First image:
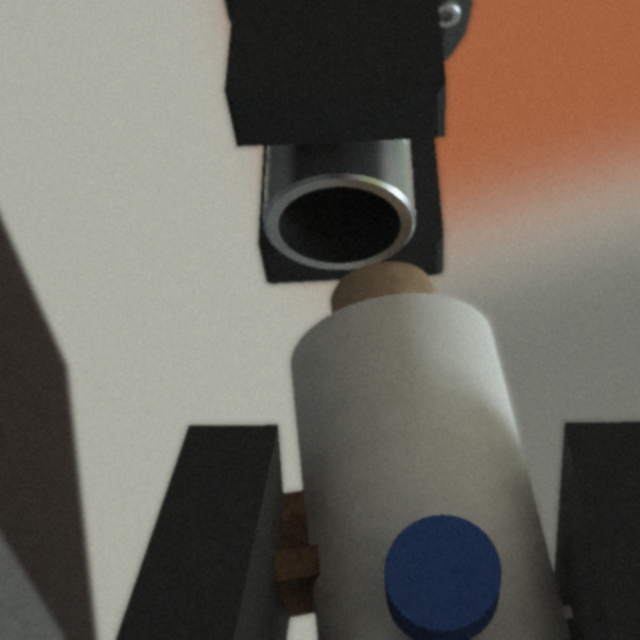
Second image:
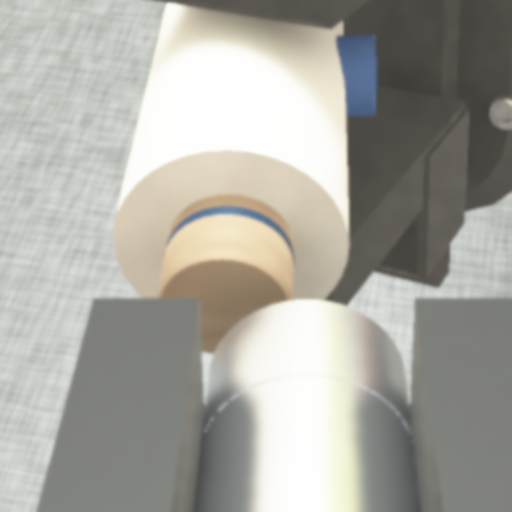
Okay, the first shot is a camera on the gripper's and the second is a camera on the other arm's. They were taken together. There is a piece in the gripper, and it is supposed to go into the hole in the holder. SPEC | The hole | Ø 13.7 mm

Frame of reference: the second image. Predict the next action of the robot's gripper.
Tilt the piece's back end 6 degrees to the far side, pivoting on its tip. Shift the piece 7.5 mm right and 3.8 mm to the far side. Then slide it straight in.
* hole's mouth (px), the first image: (340, 226)
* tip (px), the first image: (381, 292)
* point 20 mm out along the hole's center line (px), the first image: (341, 384)
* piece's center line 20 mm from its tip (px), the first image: (409, 449)
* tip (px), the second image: (224, 308)
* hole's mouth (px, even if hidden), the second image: (307, 378)
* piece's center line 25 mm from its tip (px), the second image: (241, 141)
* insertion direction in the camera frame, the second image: [0.00, 0.38, -0.92]
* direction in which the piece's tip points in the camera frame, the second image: [-0.01, 0.48, -0.88]
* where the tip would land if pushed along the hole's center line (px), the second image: (221, 338)
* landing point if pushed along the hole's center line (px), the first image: (380, 263)
